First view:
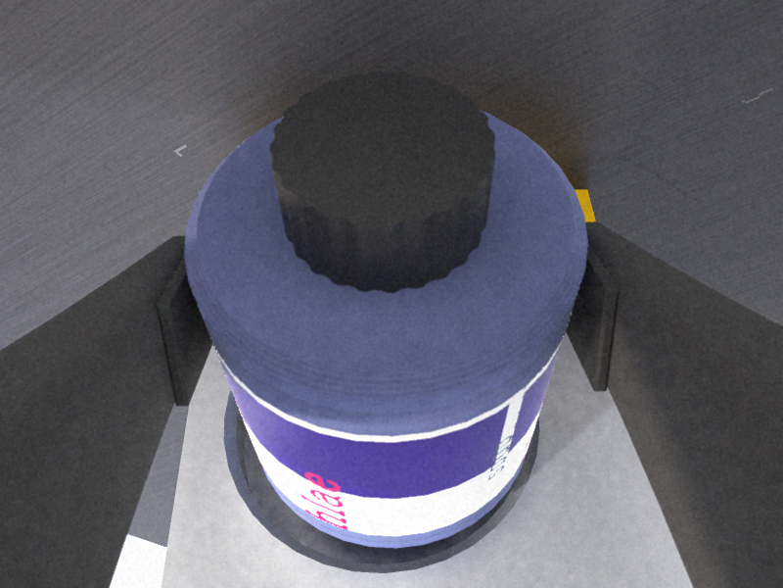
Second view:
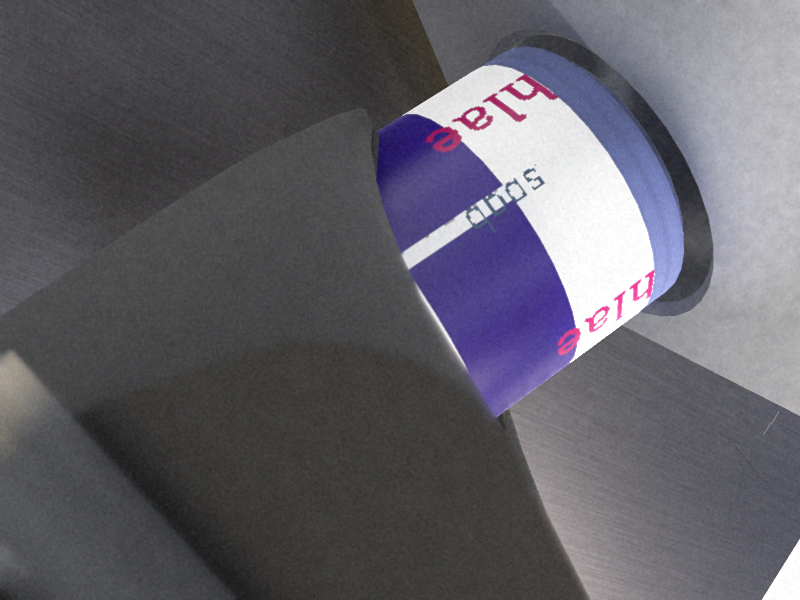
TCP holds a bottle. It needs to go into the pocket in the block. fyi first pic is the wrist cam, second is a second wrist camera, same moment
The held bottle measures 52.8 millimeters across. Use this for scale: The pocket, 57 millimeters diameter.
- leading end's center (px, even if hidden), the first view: (392, 413)
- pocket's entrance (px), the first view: (381, 411)
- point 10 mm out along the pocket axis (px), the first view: (379, 385)
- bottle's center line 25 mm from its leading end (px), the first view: (389, 343)
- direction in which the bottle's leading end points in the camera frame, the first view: [0.02, 0.59, 0.80]
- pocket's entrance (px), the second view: (584, 182)
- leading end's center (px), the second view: (582, 173)
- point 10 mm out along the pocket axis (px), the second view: (543, 210)
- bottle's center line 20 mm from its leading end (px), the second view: (497, 231)
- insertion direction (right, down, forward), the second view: [0.81, -0.55, 0.19]
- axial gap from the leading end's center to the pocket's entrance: 0 mm
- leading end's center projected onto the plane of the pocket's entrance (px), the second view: (582, 173)
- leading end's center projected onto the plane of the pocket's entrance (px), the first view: (392, 413)
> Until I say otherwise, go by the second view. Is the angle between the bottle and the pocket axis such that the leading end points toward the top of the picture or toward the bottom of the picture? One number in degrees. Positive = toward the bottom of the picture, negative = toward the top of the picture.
0
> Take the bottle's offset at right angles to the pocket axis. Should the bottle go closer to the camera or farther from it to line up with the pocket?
Farther
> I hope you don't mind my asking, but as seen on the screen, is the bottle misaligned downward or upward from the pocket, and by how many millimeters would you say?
Upward, 2 mm
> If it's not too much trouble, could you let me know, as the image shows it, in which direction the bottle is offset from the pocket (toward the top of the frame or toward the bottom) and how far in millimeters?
Toward the top of the frame, 2 mm
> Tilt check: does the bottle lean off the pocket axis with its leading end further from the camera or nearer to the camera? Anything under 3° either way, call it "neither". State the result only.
neither
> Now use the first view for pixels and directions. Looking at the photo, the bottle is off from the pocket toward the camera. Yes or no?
Yes
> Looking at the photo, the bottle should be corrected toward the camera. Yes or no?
No
